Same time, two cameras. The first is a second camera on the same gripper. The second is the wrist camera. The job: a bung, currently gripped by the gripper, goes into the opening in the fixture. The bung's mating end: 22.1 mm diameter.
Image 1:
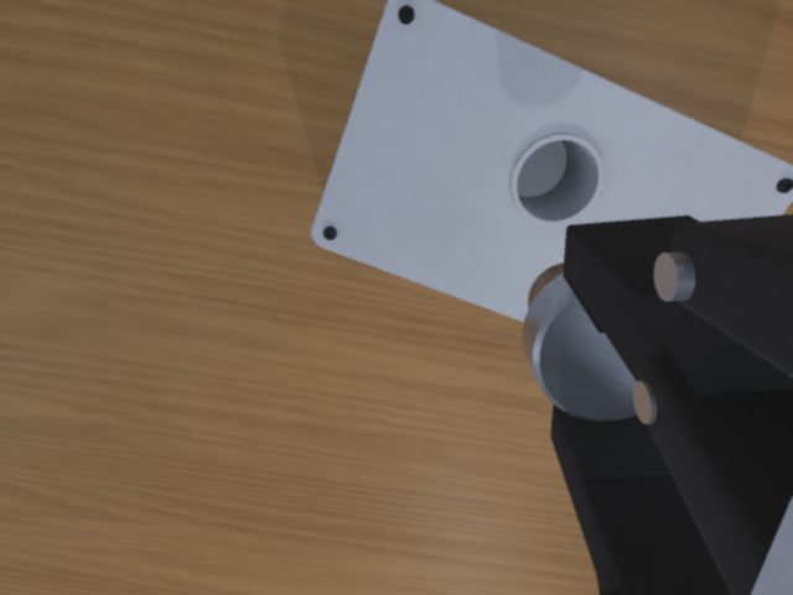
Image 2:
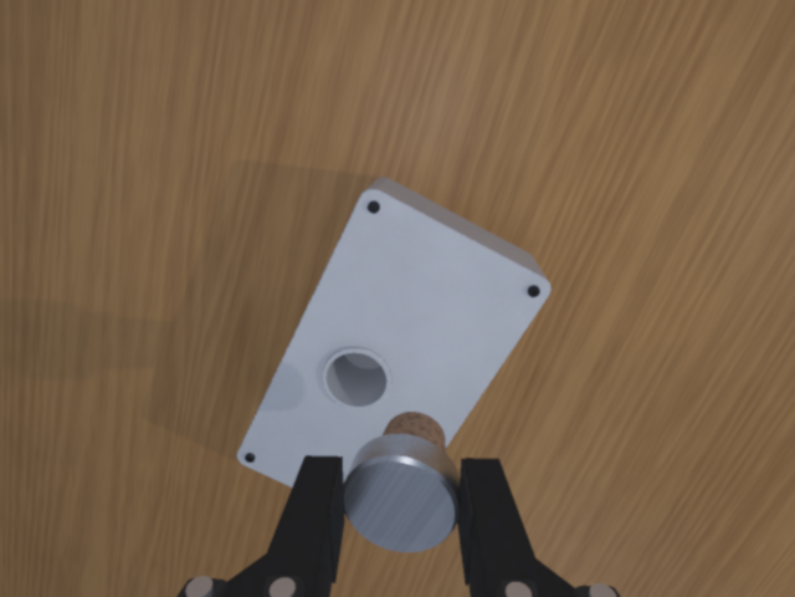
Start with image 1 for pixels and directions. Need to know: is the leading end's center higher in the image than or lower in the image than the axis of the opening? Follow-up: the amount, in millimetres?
Lower, 23.1 mm
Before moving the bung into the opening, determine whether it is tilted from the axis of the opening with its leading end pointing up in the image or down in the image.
Down
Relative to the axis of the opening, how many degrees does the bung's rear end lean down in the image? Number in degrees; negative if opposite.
-5
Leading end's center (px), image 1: (566, 299)
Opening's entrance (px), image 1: (557, 182)
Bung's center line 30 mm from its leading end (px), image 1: (615, 353)
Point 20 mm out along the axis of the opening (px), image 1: (581, 199)
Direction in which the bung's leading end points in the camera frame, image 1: [0.02, -0.34, 0.94]
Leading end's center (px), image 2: (414, 438)
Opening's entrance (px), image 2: (356, 380)
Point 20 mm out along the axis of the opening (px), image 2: (346, 410)
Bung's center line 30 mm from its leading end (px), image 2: (398, 507)
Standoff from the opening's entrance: 26.8 mm
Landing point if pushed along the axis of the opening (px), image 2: (418, 393)
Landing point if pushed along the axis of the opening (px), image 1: (539, 260)
